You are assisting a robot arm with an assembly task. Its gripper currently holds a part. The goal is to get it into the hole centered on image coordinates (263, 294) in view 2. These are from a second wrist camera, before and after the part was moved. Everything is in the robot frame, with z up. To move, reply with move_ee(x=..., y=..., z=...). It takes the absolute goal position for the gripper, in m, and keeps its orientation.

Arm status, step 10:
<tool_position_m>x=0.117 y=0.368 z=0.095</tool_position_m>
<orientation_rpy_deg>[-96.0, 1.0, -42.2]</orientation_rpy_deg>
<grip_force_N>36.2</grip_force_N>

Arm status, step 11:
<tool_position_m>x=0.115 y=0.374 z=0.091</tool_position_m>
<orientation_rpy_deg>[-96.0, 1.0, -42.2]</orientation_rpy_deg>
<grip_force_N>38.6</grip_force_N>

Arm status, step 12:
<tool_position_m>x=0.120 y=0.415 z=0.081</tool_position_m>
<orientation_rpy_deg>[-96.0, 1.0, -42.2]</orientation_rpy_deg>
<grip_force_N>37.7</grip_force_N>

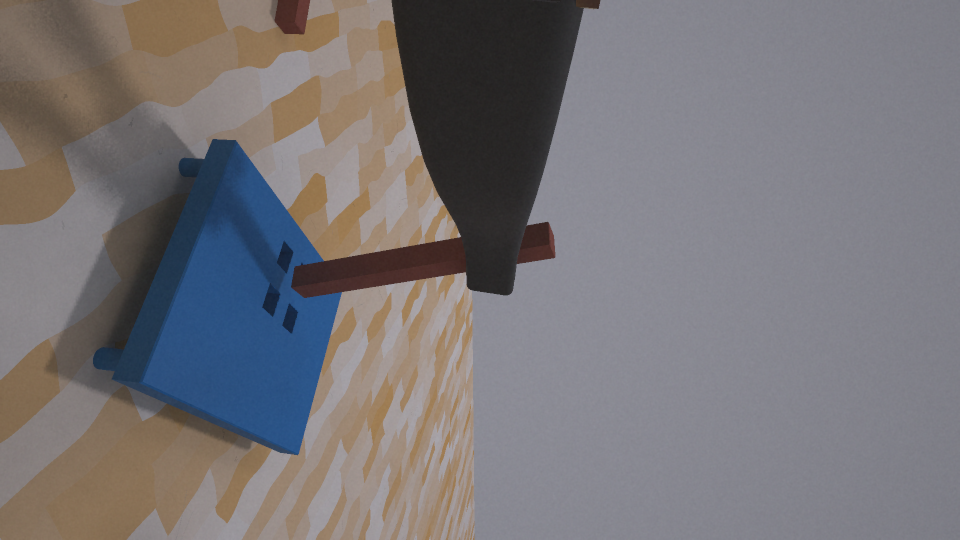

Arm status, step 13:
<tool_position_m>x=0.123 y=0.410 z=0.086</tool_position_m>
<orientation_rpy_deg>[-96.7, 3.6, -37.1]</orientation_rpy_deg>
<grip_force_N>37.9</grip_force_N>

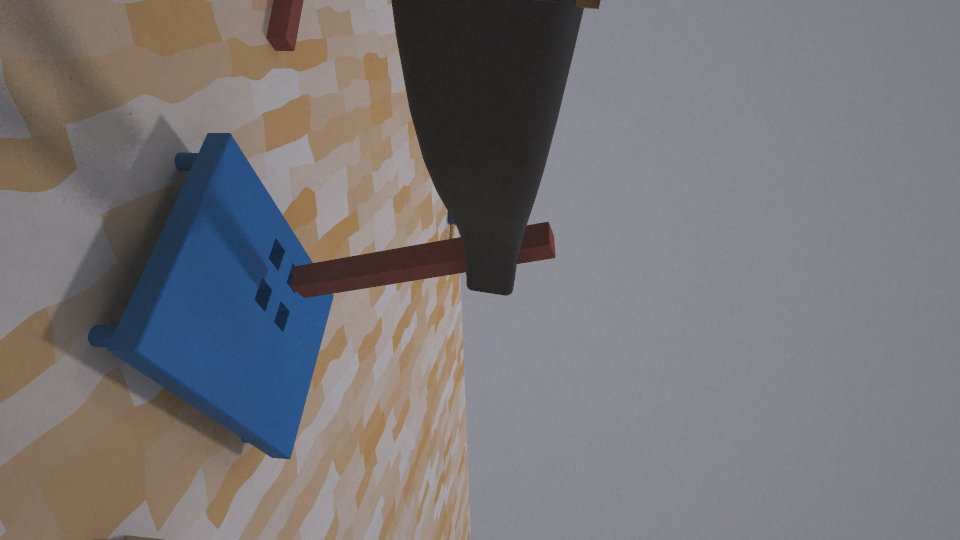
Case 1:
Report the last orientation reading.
[-96.7, 3.6, -37.1]
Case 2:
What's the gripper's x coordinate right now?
0.123
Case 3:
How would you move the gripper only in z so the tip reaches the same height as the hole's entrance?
move_ee(x=0.123, y=0.410, z=0.076)
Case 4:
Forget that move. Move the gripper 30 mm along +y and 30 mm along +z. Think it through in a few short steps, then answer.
Now at x=0.123 y=0.410 z=0.086
Move by x=0.000 y=0.030 z=0.030
x: 0.123 + 0.000 = 0.123
y: 0.410 + 0.030 = 0.440
z: 0.086 + 0.030 = 0.116
Final answer: move_ee(x=0.123, y=0.440, z=0.116)
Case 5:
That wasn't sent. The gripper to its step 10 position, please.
move_ee(x=0.117, y=0.368, z=0.095)
